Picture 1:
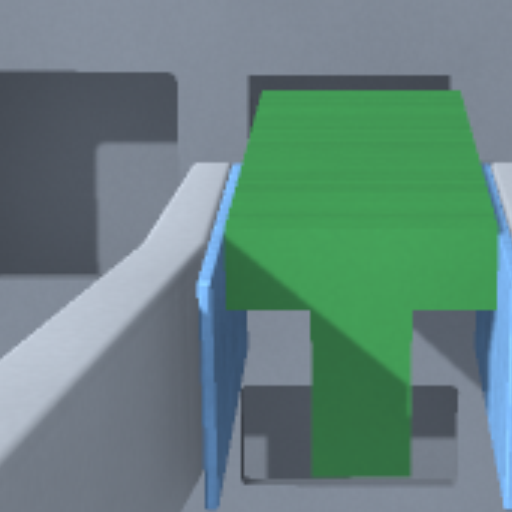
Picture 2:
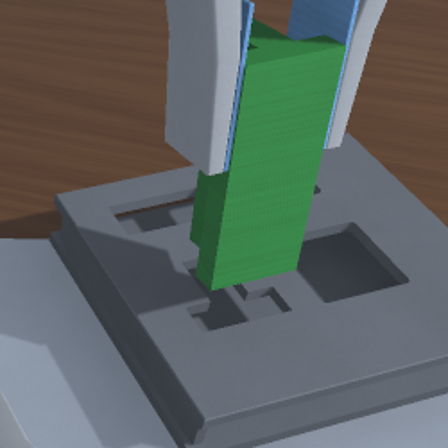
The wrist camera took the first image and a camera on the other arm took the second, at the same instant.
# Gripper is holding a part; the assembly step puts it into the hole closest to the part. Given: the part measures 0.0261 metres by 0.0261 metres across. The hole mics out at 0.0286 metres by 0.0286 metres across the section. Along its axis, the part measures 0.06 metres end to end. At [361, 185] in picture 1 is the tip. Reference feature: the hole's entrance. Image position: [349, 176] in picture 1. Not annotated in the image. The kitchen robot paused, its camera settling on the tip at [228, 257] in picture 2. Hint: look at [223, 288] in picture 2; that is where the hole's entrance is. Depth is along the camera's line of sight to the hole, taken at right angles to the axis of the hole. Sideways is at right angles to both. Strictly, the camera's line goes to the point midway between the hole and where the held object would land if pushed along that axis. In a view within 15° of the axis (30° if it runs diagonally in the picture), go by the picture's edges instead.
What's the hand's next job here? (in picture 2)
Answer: Swing the part's tail end 7° right and 7° towards the camera, pivoting on its tip. Shift the part 1.3 mm right and 1.3 mm away from the camera. Then push it straight in.
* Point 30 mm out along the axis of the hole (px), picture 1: [345, 201]
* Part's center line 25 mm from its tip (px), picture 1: [361, 243]
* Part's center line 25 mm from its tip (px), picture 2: [242, 174]
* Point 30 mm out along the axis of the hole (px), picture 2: [250, 204]
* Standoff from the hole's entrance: 12.6 mm
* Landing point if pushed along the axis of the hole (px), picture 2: [217, 290]
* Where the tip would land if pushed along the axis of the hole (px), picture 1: [362, 175]
